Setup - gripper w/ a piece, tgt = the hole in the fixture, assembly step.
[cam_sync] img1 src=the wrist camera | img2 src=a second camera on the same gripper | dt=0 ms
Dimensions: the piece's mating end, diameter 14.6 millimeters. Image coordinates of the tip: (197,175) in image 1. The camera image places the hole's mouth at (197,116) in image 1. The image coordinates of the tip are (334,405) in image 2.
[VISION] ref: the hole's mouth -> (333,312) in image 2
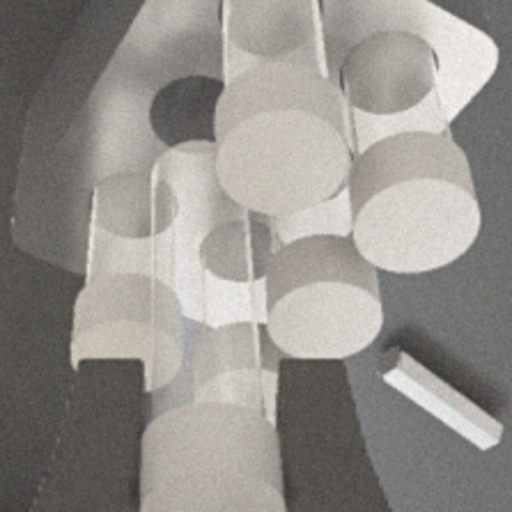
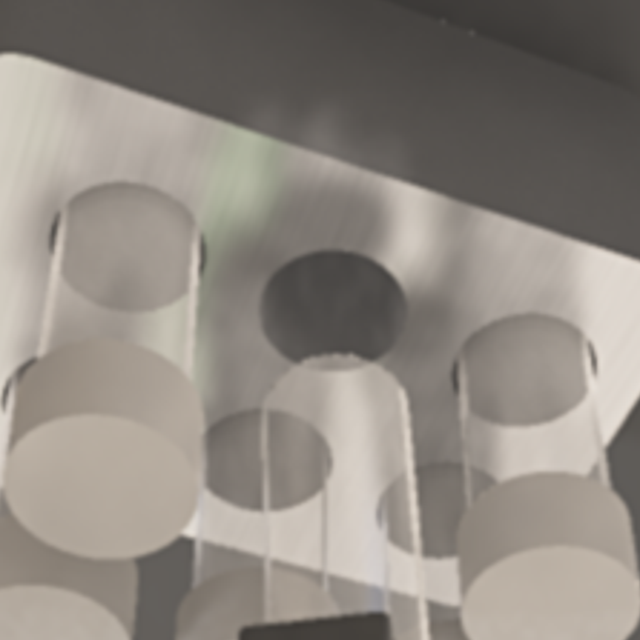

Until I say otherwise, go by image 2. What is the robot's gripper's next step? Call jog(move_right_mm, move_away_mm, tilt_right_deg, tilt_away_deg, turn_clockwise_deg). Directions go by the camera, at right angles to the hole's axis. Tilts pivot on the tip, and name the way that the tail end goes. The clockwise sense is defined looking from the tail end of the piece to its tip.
jog(-0.1, -0.1, -2, -1, 0)
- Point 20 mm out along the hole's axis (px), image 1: (197,196)
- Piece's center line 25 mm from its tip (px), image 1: (202,285)
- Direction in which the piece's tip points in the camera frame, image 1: [-0.03, -0.75, 0.66]
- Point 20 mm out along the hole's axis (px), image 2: (334,438)
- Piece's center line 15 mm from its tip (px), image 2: (340,510)
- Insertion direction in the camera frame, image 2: [-0.01, -0.78, 0.62]
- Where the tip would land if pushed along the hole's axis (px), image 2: (334,313)
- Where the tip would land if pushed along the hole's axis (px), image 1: (197,115)
